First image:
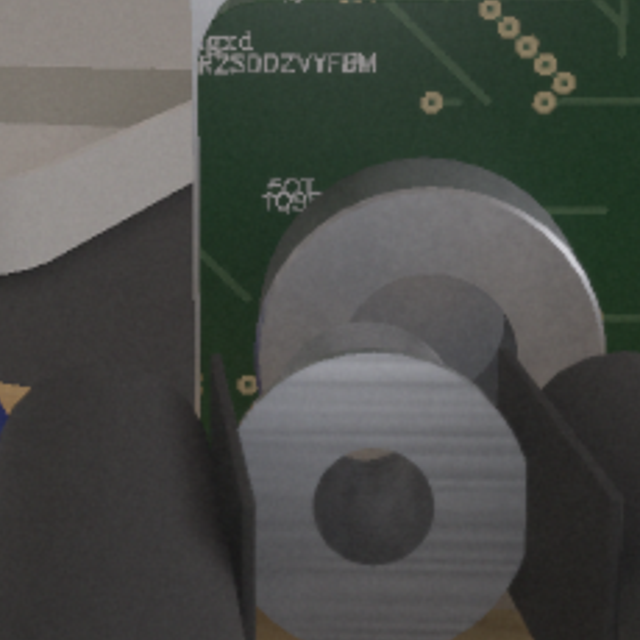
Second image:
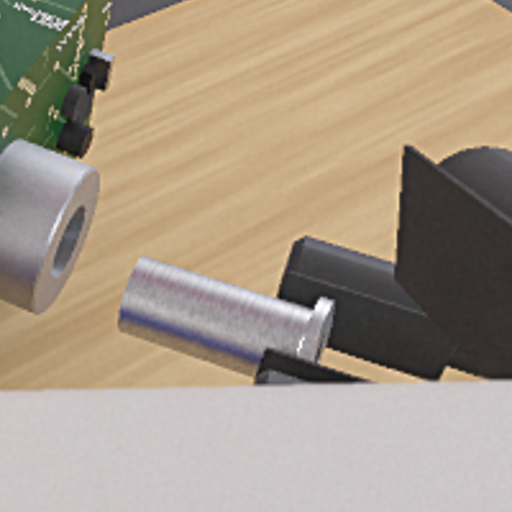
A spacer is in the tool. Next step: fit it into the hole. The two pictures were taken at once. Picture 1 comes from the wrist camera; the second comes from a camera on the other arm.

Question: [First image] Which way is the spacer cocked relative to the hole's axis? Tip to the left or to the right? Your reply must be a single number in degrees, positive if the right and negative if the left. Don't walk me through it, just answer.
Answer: 0

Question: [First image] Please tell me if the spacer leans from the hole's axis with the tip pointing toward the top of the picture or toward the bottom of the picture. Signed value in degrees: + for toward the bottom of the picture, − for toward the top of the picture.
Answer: 6

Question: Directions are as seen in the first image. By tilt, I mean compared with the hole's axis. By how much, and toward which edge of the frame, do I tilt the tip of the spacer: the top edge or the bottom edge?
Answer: 6° toward the top edge
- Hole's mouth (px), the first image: (428, 359)
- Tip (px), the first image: (365, 413)
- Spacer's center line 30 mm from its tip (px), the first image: (373, 502)
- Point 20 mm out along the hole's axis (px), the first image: (441, 432)
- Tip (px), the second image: (133, 294)
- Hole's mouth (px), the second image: (68, 242)
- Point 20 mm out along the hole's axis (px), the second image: (175, 286)
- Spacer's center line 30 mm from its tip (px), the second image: (309, 352)
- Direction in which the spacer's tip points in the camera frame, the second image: [-0.88, -0.27, 0.38]
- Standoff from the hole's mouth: 14.3 mm
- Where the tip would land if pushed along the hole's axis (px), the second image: (56, 262)
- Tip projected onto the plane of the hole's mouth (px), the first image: (362, 362)
